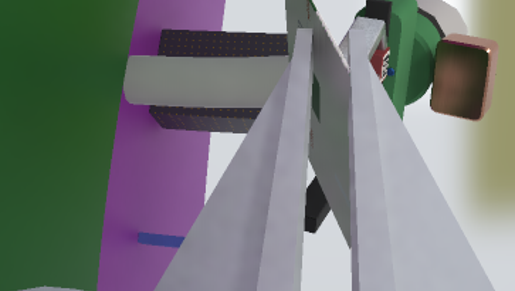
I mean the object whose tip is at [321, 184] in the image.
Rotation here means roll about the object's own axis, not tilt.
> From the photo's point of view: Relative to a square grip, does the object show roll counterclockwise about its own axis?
Yes
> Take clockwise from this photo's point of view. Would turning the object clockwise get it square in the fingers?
Yes
